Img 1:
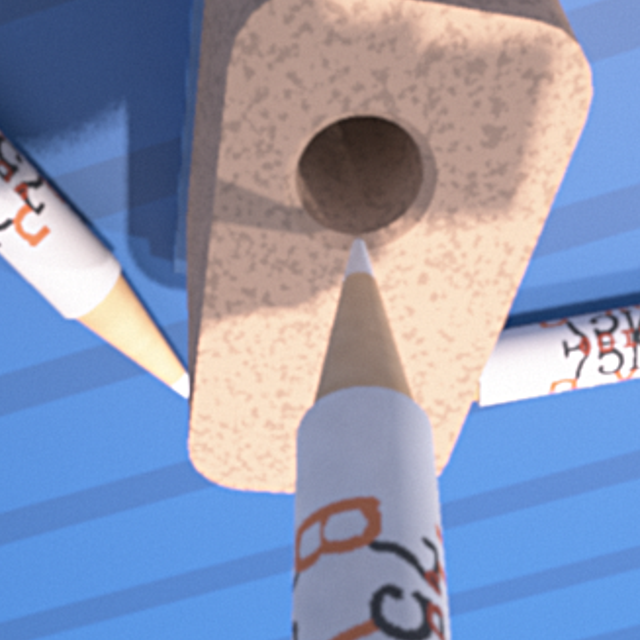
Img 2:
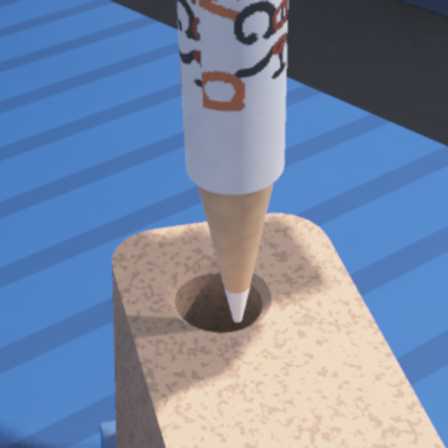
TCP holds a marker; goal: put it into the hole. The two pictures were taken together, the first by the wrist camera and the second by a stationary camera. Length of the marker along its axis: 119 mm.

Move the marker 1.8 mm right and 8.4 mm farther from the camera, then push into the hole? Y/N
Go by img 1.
No. That move goes the wrong way. Swing the marker's back end 5° right, pivoting on its leading end. Shift the marker 1.8 mm right and 8.4 mm closer to the camera. Then guide it straight in.
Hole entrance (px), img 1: (360,184)
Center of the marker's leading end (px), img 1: (358,244)
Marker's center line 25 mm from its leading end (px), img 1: (362,361)
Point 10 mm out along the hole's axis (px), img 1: (368,228)
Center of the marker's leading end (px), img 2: (237,319)
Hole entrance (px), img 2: (219,296)
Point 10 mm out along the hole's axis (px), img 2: (221,259)
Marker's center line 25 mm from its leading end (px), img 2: (235,224)
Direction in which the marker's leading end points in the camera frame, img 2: [0.12, 0.71, 0.69]
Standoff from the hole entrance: 1.1 mm
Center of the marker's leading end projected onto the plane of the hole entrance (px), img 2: (237,323)
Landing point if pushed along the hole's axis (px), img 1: (357,239)
